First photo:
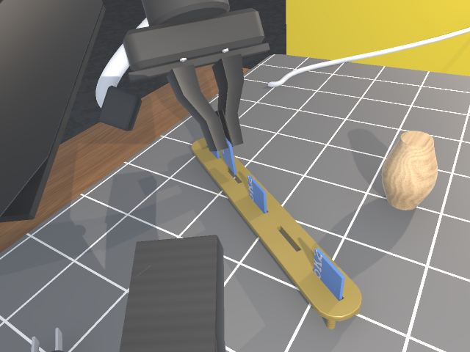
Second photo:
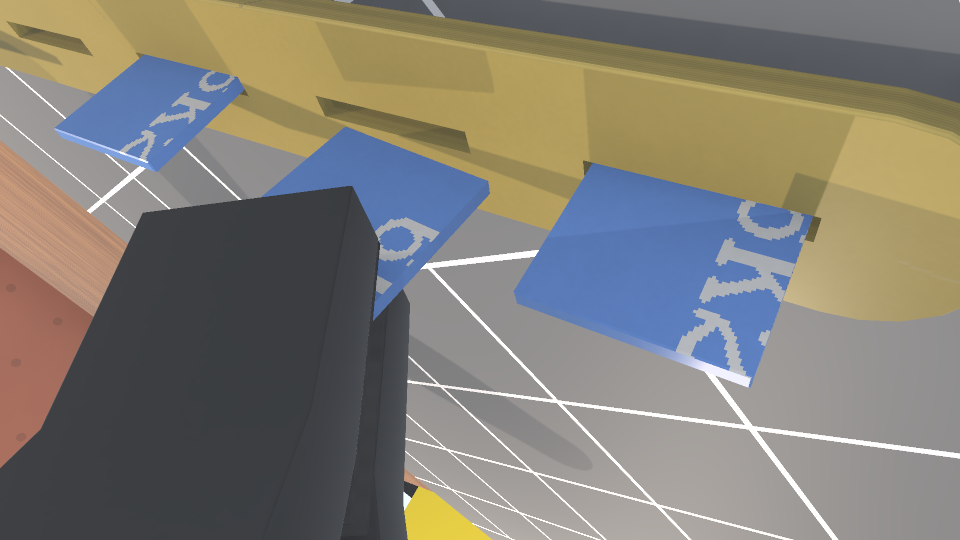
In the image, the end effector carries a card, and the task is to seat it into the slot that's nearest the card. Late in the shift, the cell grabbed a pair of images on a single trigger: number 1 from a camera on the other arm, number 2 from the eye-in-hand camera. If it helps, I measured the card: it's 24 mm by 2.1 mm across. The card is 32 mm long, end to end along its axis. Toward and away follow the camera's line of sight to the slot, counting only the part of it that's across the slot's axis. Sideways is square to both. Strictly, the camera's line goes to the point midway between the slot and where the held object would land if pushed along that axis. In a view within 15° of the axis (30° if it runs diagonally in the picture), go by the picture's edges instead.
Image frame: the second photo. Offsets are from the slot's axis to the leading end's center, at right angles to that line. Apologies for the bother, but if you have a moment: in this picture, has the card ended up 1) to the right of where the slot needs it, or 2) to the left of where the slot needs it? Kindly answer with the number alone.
1
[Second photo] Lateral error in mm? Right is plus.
5 mm
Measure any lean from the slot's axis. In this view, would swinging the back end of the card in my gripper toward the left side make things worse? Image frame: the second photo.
Yes
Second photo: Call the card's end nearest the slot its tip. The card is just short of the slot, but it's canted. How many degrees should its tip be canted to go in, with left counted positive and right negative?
+6.4°
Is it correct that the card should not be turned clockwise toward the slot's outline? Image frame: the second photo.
Yes
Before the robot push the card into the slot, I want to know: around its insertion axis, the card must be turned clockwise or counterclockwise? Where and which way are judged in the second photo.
Counterclockwise
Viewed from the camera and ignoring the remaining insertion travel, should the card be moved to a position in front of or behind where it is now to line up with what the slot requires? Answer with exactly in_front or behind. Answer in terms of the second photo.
behind
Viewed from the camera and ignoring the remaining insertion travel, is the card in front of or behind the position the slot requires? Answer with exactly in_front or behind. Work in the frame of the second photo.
in_front
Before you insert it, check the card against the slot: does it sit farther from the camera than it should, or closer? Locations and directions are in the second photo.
Closer
